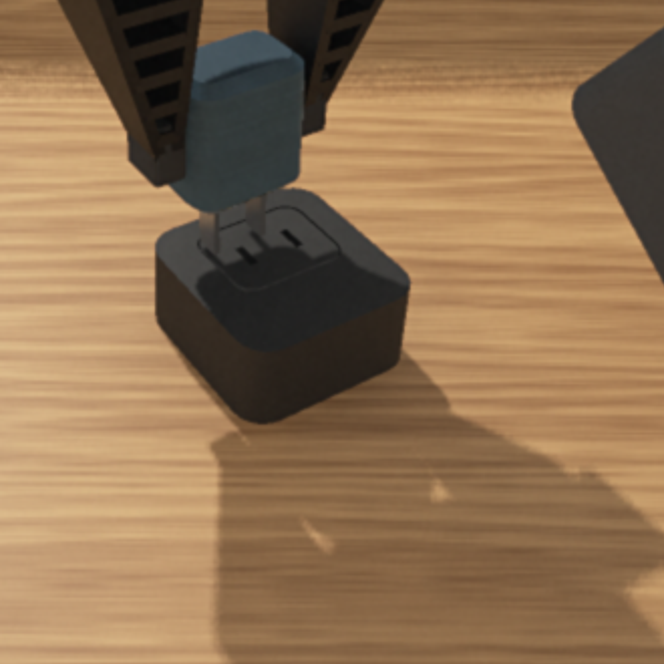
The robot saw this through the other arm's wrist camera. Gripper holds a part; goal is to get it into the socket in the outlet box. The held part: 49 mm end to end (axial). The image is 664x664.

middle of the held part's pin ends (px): (232, 238)
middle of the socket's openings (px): (269, 246)
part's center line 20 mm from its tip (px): (232, 168)
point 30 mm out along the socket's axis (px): (275, 140)
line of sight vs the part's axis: 52 degrees
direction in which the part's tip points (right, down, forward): [0.02, 0.83, 0.56]
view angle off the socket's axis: 51 degrees
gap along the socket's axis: 1 mm
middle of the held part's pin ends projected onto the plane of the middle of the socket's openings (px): (232, 243)

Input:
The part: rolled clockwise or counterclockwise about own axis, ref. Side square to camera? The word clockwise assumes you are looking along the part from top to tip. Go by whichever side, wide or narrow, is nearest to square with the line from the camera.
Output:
counterclockwise

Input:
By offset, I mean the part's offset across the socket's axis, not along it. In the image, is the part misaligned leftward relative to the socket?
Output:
Yes

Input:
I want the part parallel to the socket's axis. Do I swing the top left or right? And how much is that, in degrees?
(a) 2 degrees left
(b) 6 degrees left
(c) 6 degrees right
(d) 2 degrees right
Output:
d

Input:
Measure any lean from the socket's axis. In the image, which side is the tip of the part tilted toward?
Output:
Right

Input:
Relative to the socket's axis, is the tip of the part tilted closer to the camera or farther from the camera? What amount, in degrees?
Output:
1 degree closer

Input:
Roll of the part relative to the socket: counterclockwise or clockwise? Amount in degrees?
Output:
0 degrees

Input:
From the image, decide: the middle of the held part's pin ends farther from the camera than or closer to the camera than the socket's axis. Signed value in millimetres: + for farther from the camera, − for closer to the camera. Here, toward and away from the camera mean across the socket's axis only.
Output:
+1
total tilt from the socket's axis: 2 degrees
